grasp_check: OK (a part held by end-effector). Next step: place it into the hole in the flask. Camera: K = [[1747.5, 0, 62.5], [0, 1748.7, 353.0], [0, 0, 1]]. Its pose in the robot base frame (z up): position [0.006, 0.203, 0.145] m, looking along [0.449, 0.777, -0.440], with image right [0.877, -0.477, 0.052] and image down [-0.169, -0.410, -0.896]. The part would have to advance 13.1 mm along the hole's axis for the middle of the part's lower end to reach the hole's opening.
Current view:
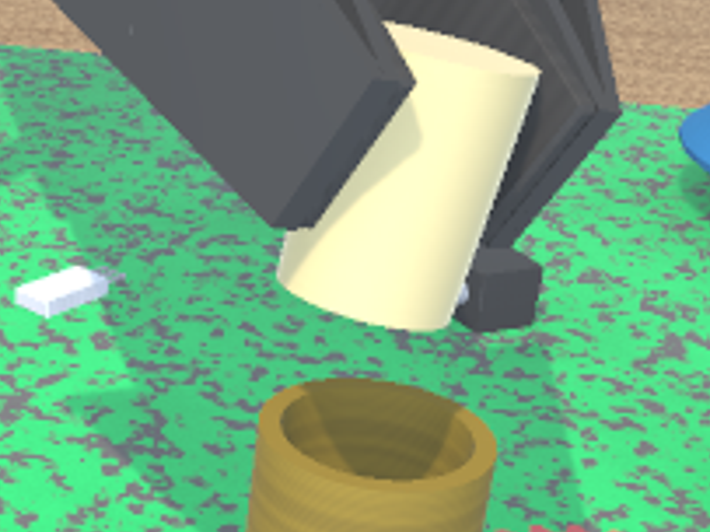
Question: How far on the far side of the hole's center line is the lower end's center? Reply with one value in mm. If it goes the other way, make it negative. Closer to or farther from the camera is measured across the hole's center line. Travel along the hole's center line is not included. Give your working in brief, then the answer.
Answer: Lower end at (362, 296), hole at (377, 431)
Gap along the axis ≈ 13.1 mm
Pushed straight in, it lands at (345, 419)
Its miss has a component of 7.2 px further from the camera
Scale that way ≈ 4.79 px/mm
Offset = 7.2 / 4.79 = 1.5 mm
=> 1.5
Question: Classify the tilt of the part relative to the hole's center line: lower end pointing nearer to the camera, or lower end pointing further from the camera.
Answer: Nearer
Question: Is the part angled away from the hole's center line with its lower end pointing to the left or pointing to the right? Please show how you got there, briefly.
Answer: Lower end at (362, 296)
20 mm back along its center line: (424, 89)
If it were straight, that would be at (391, 90)
The difference has a component of 31.9 px to the right
At about 11.38 px/mm, that's 31.9 / 11.38 = 2.8 mm
Its top leans asin(2.8 / 20) = 8° that way, so its lower end points to the left
=> Left
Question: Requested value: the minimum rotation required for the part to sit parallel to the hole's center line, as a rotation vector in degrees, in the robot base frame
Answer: [1, -11, 0]
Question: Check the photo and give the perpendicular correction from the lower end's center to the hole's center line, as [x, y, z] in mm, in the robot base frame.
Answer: [1.4, -3.2, 0.0]
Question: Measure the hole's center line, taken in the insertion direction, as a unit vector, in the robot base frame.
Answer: [0.00, 0.00, -1.00]
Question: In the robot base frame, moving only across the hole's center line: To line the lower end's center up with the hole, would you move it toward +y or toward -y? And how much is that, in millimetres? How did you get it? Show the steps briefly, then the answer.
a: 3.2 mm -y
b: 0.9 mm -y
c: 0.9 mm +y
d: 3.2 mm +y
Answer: Move to the right ≈ 3.1 mm, along [0.75, -0.66, 0.00]
Move further from the camera ≈ -1.5 mm, along [0.66, 0.75, 0.00]
y: 3.1 × -0.66 + -1.5 × 0.75 = -3.2 mm
=> a
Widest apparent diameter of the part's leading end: 179 px
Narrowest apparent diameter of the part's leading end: 46 px
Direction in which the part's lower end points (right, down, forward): [-0.22, 0.92, 0.33]
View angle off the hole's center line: 62 degrees
